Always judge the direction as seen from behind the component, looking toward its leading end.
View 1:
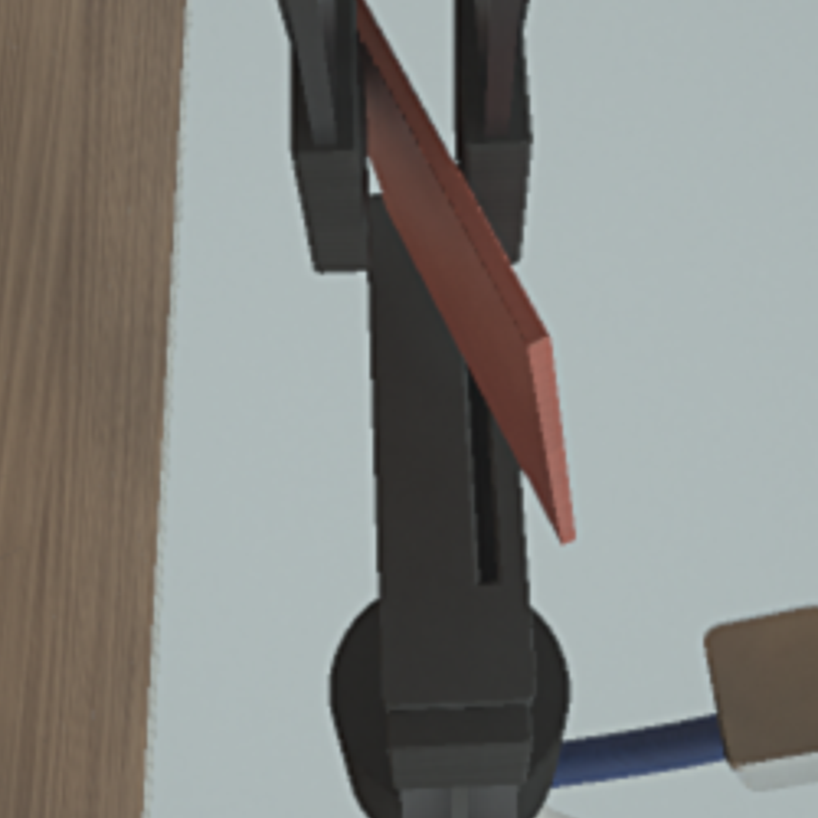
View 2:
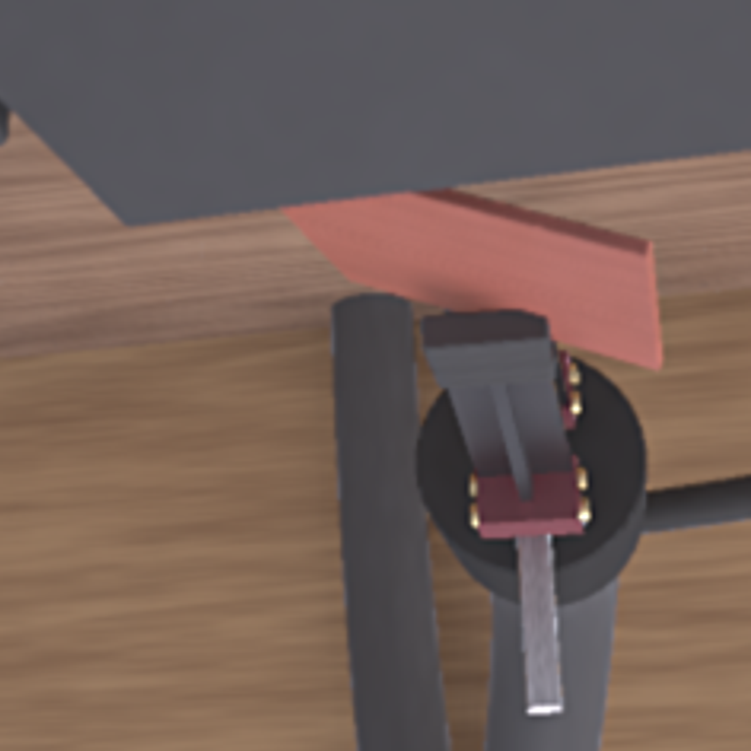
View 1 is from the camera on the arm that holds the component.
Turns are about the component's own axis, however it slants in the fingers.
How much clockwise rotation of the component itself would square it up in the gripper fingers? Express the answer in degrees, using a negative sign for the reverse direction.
22
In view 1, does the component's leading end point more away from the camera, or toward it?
away
